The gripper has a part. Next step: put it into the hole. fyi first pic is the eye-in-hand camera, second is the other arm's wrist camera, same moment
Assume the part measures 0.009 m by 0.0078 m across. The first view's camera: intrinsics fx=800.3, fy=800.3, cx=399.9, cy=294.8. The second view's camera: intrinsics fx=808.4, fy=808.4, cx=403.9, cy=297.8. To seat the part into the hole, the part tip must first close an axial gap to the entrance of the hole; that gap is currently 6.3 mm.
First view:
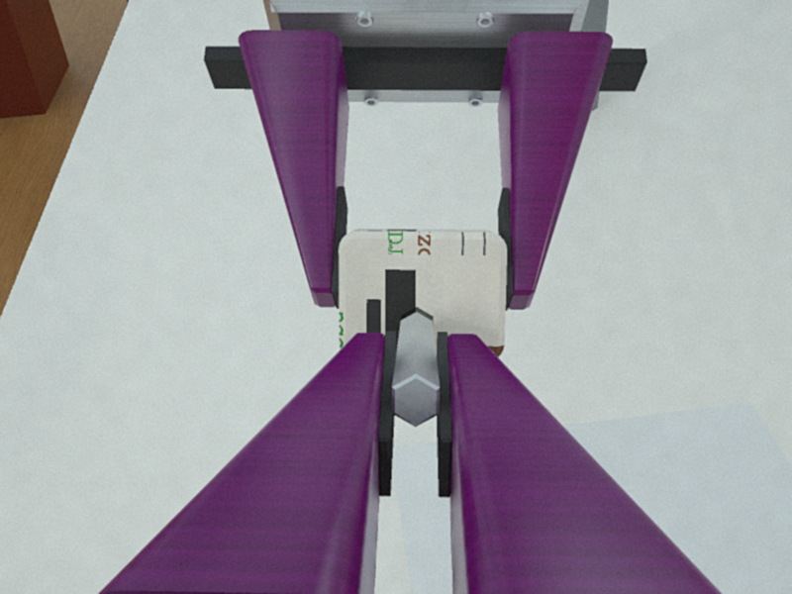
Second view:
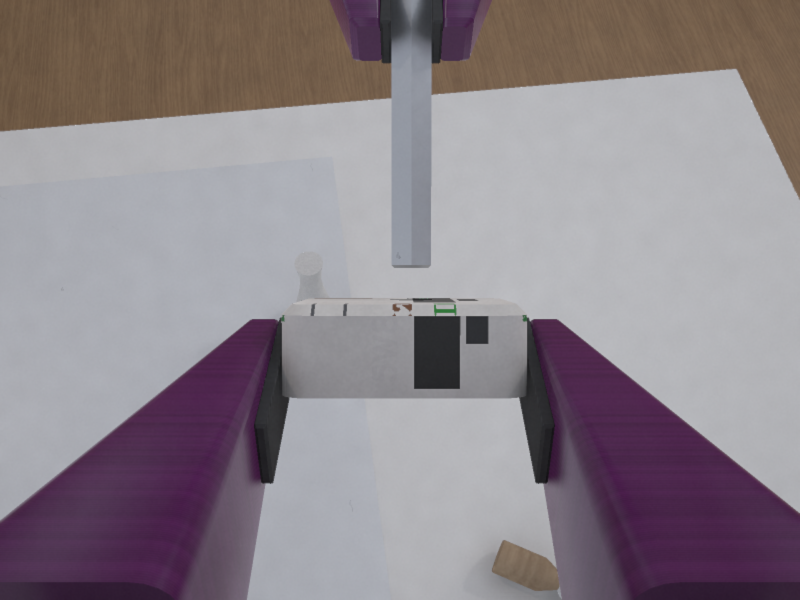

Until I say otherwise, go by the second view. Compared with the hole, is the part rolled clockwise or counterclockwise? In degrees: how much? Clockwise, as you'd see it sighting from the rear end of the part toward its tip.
0°
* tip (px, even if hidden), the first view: (416, 329)
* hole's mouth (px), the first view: (416, 325)
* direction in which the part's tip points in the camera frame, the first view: [0.02, -0.13, 0.99]
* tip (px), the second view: (411, 267)
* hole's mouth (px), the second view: (411, 299)
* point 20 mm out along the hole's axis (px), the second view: (411, 199)
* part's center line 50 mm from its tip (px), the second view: (411, 14)
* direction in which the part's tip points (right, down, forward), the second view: [0.00, 1.00, 0.04]
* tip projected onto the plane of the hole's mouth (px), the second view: (411, 299)
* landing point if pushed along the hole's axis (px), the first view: (416, 325)
